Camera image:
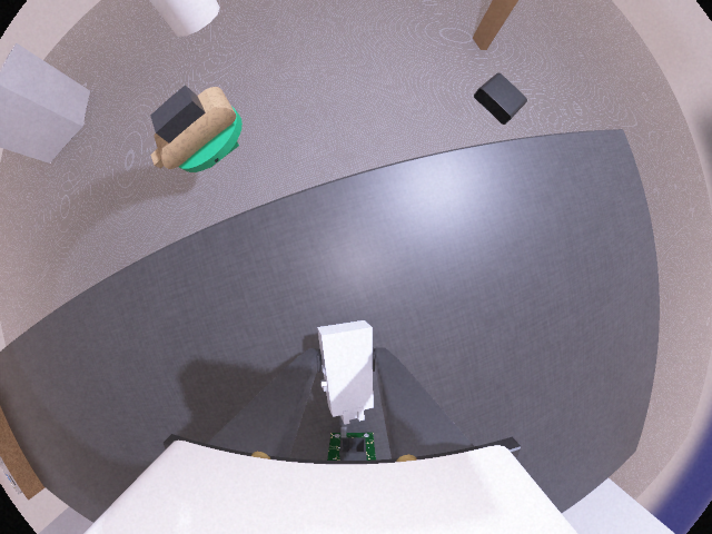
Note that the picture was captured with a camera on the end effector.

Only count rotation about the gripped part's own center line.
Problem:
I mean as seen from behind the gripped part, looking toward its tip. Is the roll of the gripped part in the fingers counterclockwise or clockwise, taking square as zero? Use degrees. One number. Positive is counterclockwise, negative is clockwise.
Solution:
17.8
